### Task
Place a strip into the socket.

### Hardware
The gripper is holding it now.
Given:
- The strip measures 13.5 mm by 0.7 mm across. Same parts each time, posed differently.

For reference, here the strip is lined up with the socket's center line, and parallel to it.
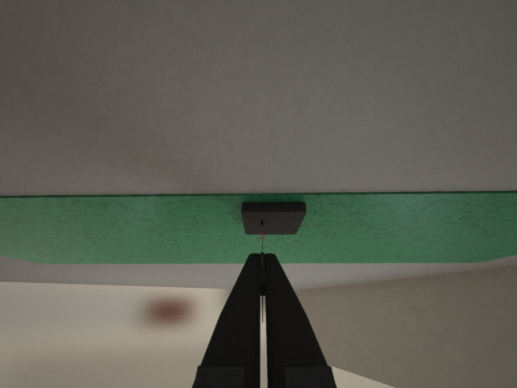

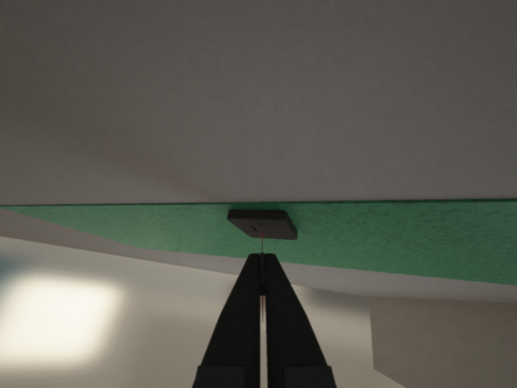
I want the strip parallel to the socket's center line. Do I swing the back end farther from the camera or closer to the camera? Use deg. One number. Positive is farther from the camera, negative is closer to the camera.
+3
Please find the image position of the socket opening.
(253, 228)

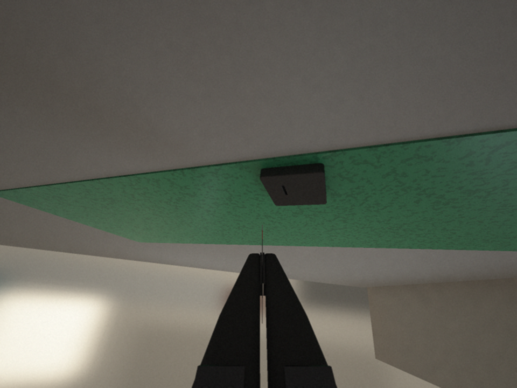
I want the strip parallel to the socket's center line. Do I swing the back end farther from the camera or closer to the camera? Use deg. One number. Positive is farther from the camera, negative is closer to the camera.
-3
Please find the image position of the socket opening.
(284, 190)

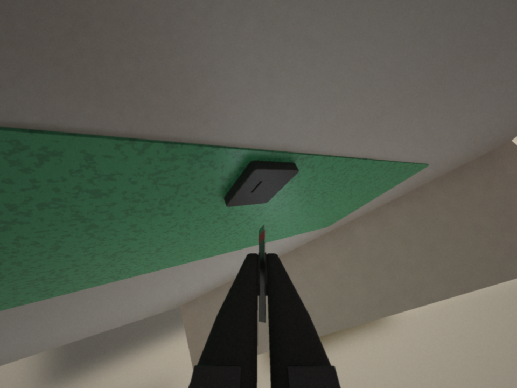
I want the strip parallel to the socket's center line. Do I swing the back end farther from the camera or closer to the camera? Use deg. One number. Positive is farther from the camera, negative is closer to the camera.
+6
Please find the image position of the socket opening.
(256, 187)

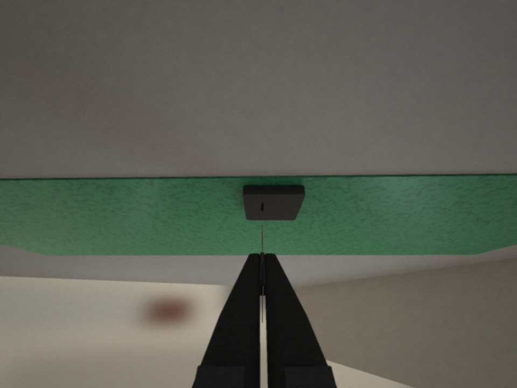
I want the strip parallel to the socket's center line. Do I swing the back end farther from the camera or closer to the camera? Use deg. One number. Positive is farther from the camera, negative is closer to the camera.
0
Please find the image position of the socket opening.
(262, 207)

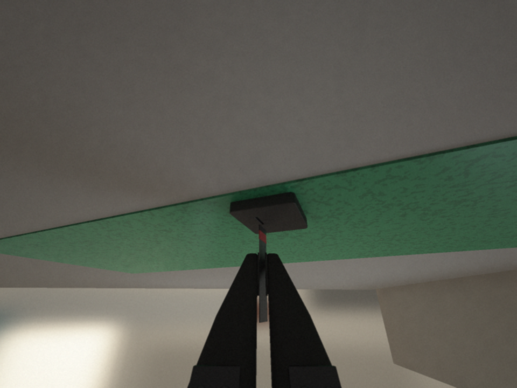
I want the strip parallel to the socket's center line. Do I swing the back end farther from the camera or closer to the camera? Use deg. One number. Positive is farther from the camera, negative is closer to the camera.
0
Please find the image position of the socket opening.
(259, 221)

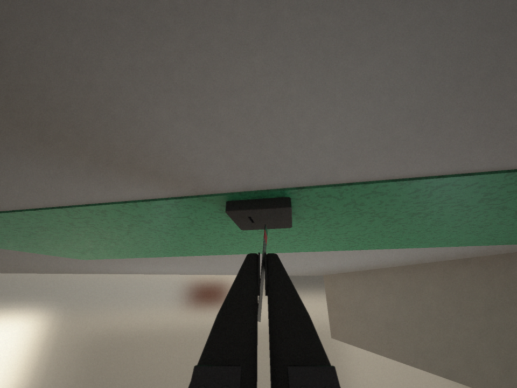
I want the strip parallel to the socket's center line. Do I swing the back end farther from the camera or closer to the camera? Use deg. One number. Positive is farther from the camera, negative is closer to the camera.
+9
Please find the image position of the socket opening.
(251, 220)

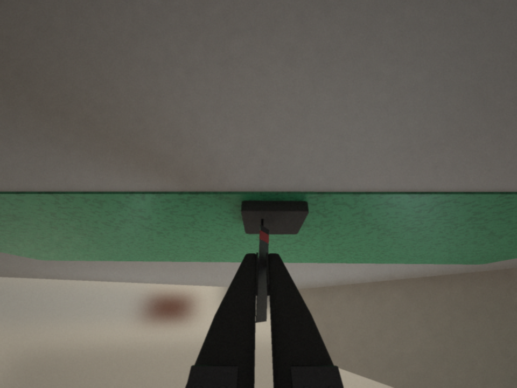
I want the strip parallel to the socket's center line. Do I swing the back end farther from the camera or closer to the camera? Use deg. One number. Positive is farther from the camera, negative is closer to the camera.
-1
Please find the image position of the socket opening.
(262, 222)
